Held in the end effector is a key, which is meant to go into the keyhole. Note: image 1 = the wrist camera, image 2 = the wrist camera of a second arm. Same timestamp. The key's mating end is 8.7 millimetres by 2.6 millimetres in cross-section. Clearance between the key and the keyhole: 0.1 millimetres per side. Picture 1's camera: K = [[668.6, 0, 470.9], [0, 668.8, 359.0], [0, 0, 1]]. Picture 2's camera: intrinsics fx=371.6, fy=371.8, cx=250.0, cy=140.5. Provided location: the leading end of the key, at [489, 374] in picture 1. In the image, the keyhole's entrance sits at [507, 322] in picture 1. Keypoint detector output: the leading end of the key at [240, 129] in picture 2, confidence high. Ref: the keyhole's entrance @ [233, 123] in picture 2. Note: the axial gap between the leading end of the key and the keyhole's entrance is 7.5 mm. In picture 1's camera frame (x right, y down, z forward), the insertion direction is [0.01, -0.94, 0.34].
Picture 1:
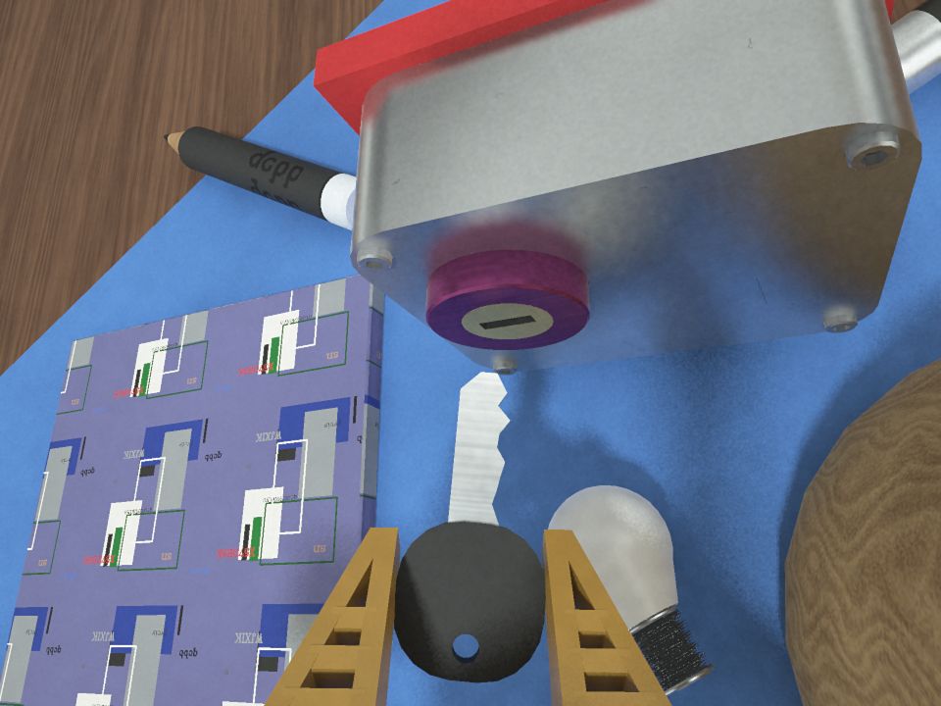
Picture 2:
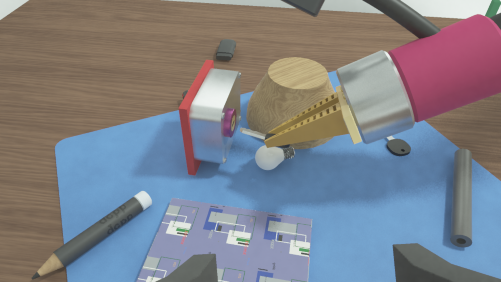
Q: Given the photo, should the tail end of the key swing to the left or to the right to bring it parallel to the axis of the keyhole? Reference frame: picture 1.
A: Right
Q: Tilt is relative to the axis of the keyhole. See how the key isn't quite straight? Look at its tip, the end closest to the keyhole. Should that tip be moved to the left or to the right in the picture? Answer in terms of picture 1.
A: Left
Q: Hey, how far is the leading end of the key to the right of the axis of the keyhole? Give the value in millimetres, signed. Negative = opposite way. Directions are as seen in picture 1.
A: -3
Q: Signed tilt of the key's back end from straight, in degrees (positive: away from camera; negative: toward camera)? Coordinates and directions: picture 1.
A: +7°
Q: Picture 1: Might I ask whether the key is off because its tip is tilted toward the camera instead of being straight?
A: Yes
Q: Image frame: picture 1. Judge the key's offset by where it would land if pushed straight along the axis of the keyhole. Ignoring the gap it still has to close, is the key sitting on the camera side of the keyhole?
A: No
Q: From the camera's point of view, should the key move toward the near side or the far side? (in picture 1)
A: Toward the near side.
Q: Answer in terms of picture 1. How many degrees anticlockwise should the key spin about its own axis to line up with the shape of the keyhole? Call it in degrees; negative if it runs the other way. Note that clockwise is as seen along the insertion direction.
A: 24
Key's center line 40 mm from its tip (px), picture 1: [466, 635]
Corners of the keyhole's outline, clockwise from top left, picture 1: [478, 323], [530, 314], [536, 321], [485, 329]
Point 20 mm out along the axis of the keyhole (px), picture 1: [508, 444]
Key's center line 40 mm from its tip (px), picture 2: [283, 142]
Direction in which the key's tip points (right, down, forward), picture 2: [-0.94, -0.29, 0.17]
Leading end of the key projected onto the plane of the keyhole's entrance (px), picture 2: [232, 128]
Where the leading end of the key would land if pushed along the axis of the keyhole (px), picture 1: [489, 331]
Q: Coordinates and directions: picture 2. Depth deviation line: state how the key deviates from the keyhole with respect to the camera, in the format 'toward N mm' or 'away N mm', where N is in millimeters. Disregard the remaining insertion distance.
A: toward 2 mm
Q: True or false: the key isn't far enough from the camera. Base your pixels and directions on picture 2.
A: True
